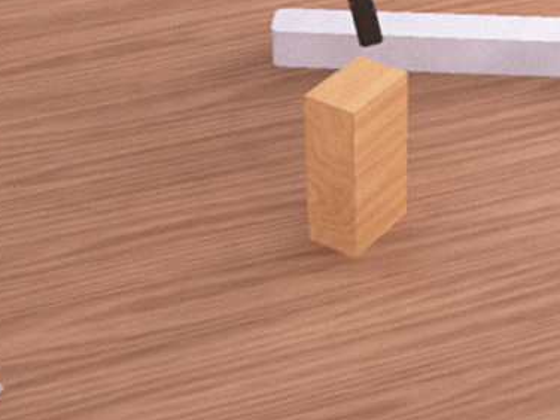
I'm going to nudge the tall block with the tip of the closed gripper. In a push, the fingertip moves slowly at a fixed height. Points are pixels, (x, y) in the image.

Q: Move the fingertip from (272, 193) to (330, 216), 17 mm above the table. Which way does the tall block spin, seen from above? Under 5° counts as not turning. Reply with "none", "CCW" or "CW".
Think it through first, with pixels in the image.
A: In the image, it goes mostly right.
The center of mass is at (357, 156). Projected to the push's height, it's at (357, 197).
The push's line passes below the center of mass.
Pushing right, below the center of mass, turns it counterclockwise.
Answer: CCW
